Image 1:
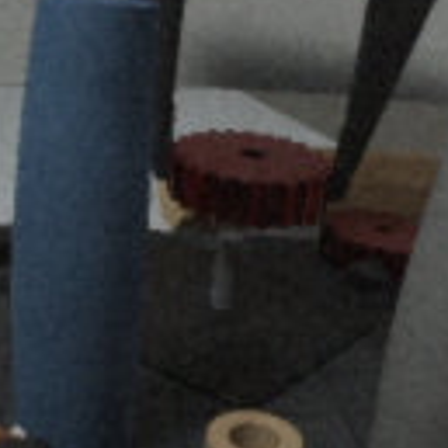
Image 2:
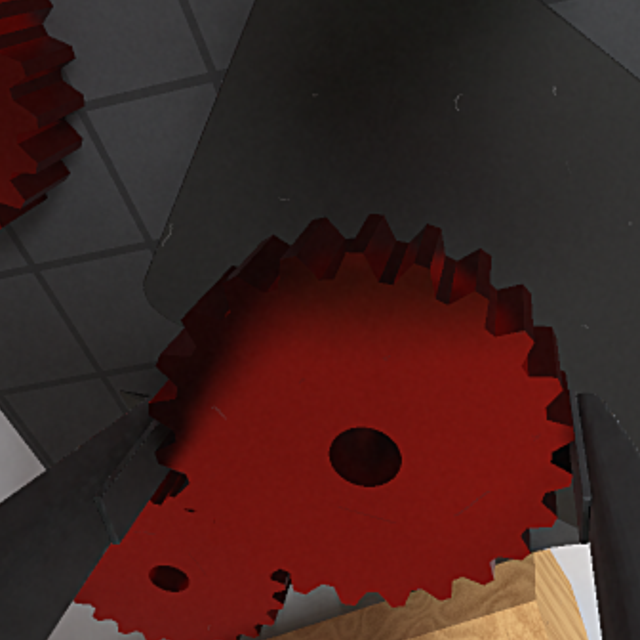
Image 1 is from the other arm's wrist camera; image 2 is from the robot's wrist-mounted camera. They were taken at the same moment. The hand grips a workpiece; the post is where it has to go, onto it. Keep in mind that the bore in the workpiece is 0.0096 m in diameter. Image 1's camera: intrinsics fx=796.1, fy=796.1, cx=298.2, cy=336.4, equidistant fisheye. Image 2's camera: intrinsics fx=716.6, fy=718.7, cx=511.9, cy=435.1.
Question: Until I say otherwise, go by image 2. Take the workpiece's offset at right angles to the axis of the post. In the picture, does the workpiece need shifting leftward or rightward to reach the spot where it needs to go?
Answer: It needs shifting rightward.
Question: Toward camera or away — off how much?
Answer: 1.3 mm away from the camera.
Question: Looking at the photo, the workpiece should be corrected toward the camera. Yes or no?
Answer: Yes
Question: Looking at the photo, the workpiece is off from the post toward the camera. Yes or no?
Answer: No
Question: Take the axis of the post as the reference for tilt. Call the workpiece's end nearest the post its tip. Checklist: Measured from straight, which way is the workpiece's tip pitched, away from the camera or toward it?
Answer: The tip is pitched 4° away from the camera.
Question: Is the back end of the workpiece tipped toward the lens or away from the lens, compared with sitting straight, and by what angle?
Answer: Toward the lens, 4°
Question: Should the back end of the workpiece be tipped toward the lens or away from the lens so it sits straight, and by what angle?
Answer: Away from the lens, 4°
